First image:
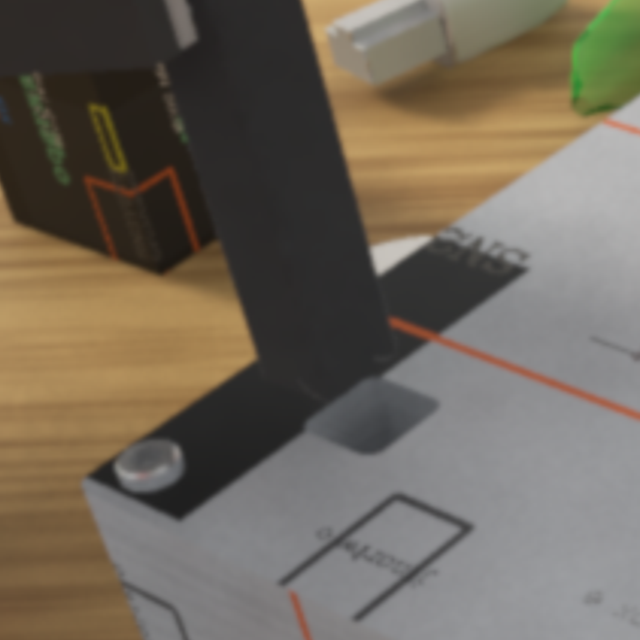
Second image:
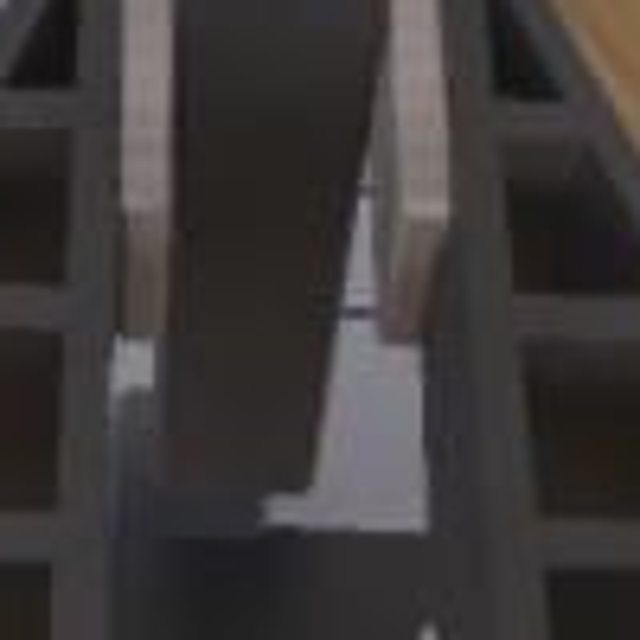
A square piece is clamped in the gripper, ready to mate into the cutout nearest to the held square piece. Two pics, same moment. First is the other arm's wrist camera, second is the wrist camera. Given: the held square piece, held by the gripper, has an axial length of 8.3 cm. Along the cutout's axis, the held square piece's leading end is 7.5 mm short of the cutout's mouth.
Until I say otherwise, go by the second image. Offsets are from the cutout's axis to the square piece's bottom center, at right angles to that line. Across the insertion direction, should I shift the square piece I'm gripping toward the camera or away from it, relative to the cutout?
I should shift it away from the camera.

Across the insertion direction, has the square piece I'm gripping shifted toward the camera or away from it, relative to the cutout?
It has shifted toward the camera.

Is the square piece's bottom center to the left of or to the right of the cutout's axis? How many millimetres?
right, 2.5 mm

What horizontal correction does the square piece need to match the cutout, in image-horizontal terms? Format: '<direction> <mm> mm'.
left 2.5 mm

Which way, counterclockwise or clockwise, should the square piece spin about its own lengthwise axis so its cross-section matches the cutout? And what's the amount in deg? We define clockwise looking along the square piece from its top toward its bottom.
clockwise, 2°
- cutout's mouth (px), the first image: (372, 415)
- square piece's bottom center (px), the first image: (330, 362)
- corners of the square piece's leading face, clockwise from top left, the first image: (256, 376), (329, 323), (404, 349), (332, 404)
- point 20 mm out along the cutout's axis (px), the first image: (322, 240)
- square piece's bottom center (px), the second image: (234, 420)
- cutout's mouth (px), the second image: (191, 461)
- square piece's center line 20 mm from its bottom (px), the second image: (250, 255)
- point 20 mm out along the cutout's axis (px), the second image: (202, 307)
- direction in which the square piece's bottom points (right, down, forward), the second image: [-0.05, 0.62, 0.78]
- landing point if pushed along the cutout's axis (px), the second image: (228, 474)
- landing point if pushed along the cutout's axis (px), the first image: (349, 426)
